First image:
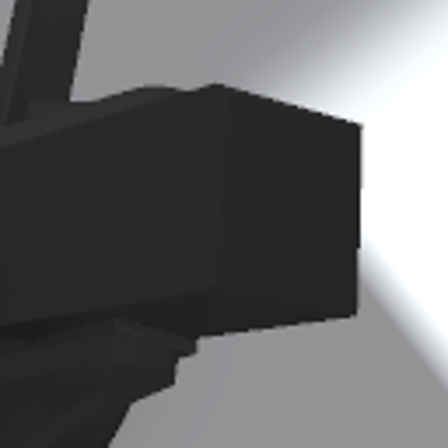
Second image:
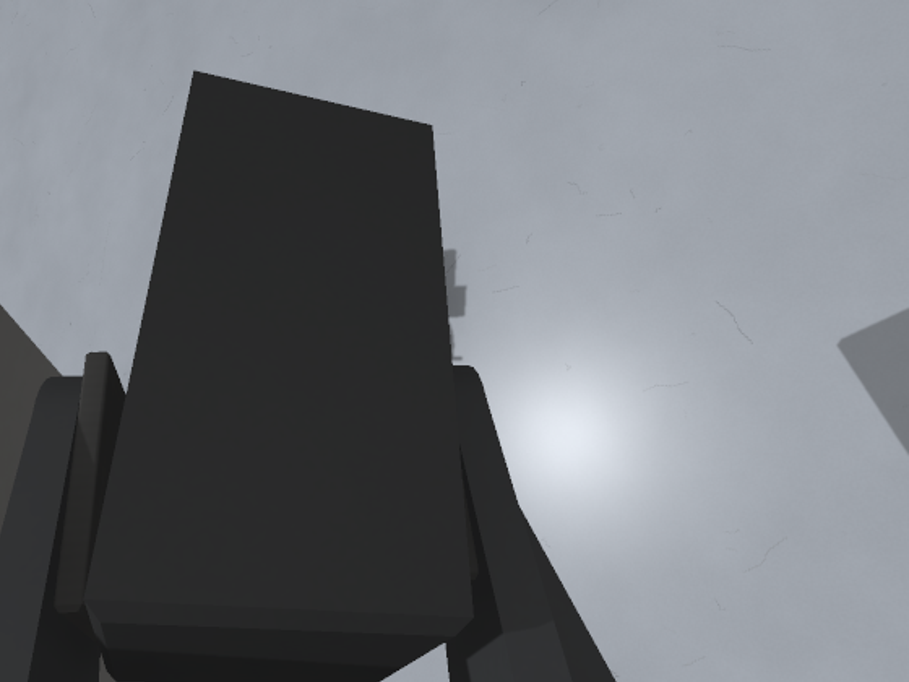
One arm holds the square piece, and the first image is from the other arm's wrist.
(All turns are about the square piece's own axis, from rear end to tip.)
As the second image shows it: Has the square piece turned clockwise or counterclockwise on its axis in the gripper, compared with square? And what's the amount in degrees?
Clockwise, 8.7 degrees
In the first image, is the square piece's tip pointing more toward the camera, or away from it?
Toward
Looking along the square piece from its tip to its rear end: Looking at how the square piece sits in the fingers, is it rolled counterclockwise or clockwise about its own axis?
Counterclockwise
